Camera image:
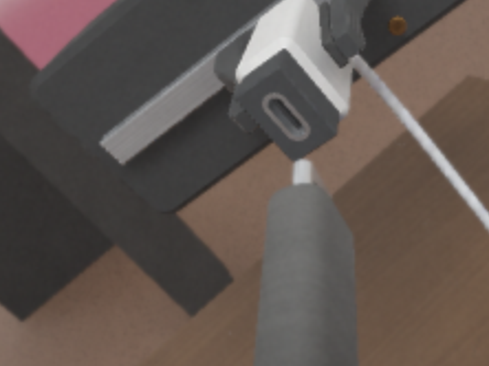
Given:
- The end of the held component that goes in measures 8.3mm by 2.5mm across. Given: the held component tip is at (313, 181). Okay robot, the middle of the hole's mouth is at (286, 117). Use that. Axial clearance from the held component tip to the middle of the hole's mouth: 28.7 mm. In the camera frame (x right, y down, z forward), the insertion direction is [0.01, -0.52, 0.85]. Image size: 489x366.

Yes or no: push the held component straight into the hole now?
No. Swing the held component's tail end 6° left and 9° closer to the camera, pivoting on its leading end. Turn it 15° counterclockwise, as seen from its tail end. Shift the held component 5.7 mm left and 7.2 mm farther from the camera. Then slide it straight in.

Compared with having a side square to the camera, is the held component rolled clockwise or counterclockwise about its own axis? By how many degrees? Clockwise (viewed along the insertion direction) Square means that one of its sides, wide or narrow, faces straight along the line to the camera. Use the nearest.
counterclockwise, 26°
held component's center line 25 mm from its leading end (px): (309, 346)
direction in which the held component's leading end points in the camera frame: [-0.05, -0.66, 0.75]
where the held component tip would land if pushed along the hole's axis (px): (327, 87)
